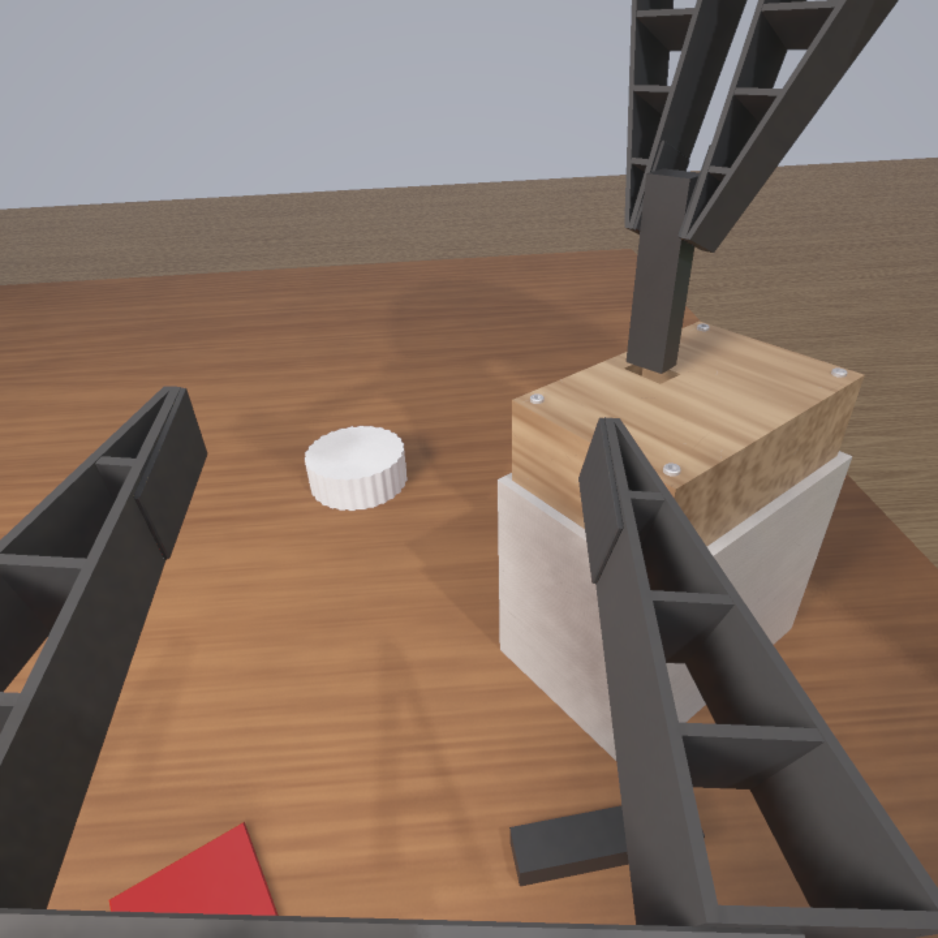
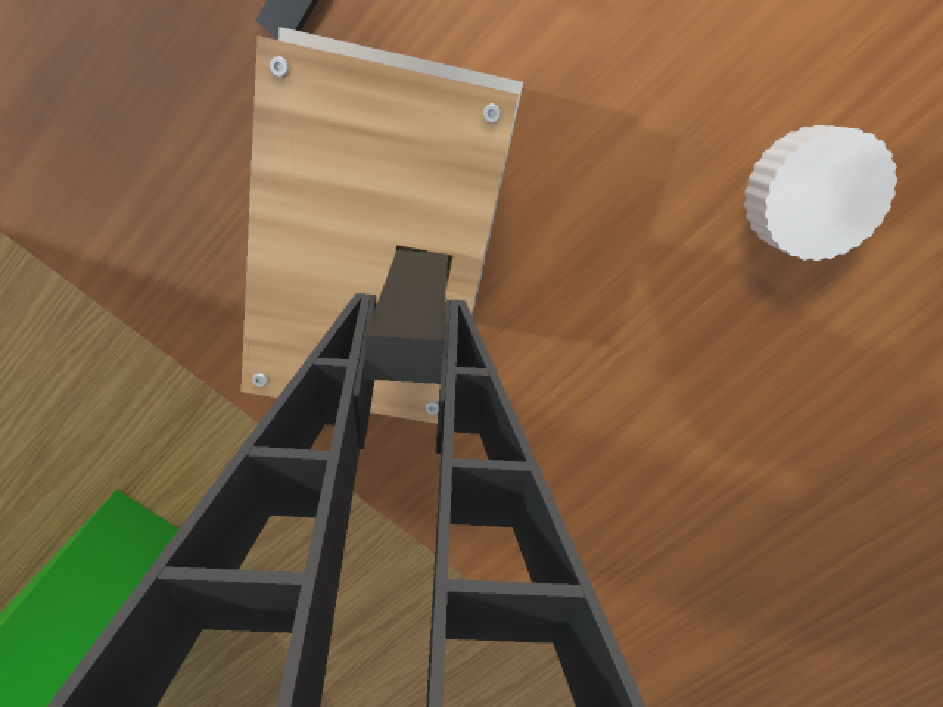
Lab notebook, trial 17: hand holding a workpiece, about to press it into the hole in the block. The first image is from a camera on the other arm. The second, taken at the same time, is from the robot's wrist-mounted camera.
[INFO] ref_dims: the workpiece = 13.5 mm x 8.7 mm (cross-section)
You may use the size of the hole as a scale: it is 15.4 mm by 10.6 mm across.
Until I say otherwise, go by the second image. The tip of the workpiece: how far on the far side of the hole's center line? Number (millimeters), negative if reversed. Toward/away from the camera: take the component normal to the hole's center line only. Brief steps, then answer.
The second image: tip at (421,268), hole at (421,269)
The first image: tip at (650,363), hole at (651,371)
Let g be the gap along the axis, d the offset away from the second image's camera, and s the offset to the right in the second image
s ≈ -0.1 mm
In the second image it looks -0.2 mm out along the axis: 0.29 g + 0.96 d = -0.2
In the first image it looks 2.5 mm out along the axis: 0.9 g + 0.34 d + 0.26 s = 2.5
Solving: g = 3.3 mm, d = -1.2 mm
So: -1.2

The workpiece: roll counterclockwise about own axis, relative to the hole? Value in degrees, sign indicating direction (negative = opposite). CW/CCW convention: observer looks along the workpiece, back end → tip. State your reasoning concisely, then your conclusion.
Across its tip, its midline runs from (396,266) to (446,270)
Matched to the hole, that would run from (396,263) to (446,272)
So it's rolled about 7° counterclockwise
So: 7

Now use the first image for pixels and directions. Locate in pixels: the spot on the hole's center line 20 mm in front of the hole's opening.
(659,313)

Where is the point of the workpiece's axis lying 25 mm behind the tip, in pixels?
(660,289)

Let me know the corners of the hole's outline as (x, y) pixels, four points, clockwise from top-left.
(623,368), (644,359), (681,374), (660,384)

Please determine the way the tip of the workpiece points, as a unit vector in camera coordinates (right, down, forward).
[0.04, 0.82, 0.56]

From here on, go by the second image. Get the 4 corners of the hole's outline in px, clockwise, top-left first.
(396,244), (453,255), (446,292), (390,282)

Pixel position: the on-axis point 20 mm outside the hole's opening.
(417,292)

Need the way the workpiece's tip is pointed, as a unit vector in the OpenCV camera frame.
[-0.02, -0.42, 0.91]

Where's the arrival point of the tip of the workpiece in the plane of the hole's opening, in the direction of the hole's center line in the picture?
(422,264)

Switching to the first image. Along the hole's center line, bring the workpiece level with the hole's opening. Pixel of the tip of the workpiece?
(649,372)

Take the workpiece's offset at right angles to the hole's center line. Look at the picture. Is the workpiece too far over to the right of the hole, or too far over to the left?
left

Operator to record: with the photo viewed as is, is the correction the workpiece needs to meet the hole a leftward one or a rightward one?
Rightward
